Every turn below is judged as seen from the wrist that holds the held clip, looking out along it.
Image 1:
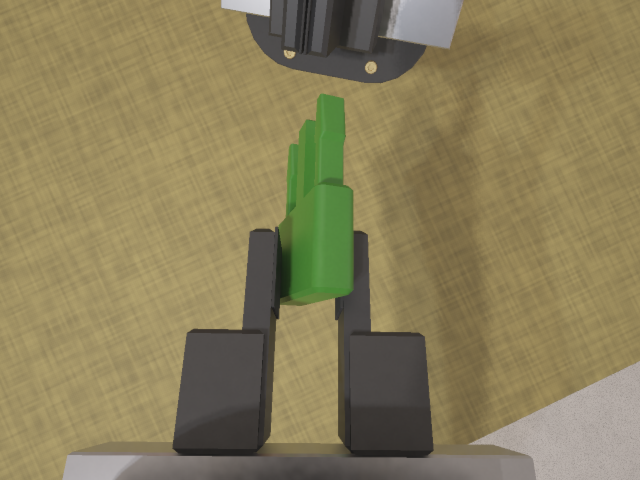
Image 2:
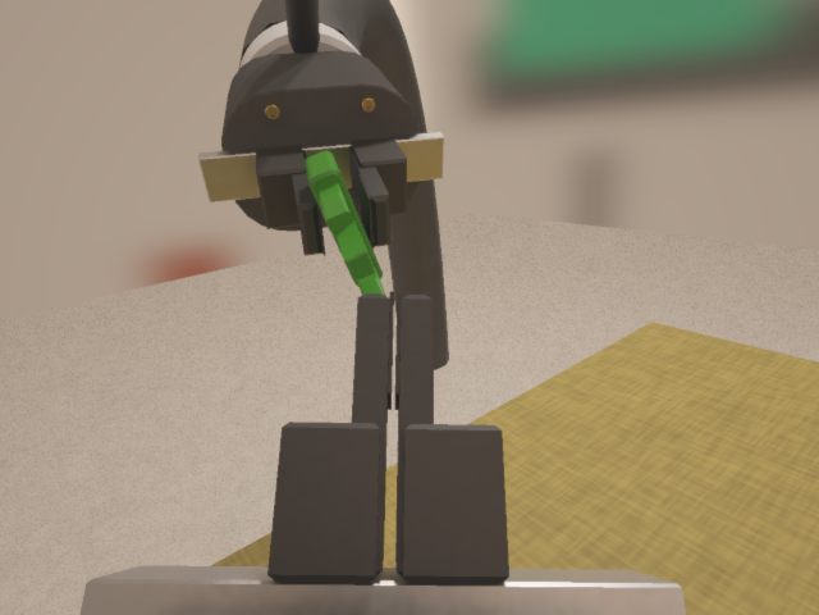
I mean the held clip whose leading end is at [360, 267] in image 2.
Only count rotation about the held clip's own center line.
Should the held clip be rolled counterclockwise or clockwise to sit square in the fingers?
counterclockwise
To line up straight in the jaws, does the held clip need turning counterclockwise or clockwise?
counterclockwise
